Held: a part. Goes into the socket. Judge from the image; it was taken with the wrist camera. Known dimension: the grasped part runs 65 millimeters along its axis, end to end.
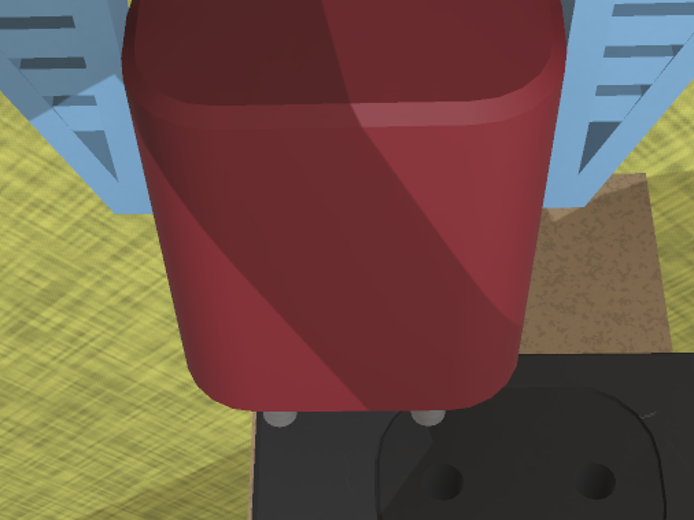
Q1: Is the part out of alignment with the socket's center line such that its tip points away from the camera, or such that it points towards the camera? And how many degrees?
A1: 0 degrees

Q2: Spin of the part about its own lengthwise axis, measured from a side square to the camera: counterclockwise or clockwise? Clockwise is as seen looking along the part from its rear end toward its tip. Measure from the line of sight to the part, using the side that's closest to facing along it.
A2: Clockwise

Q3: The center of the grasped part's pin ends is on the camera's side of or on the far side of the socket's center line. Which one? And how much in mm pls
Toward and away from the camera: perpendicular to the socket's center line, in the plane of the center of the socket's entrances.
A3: Far side, 7.1 mm

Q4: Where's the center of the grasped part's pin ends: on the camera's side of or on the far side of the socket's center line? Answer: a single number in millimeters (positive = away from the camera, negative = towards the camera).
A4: 7.1

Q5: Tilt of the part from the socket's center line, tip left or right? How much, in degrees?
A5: 0 degrees

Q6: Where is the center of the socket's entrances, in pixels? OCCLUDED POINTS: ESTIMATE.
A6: x=518, y=481

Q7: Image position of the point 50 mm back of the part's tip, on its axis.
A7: x=345, y=142

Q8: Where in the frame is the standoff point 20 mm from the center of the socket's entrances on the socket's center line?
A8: x=534, y=396

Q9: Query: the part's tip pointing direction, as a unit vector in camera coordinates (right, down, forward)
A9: [0.04, 0.52, 0.85]

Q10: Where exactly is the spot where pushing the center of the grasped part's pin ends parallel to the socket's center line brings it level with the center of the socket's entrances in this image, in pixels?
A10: x=354, y=421
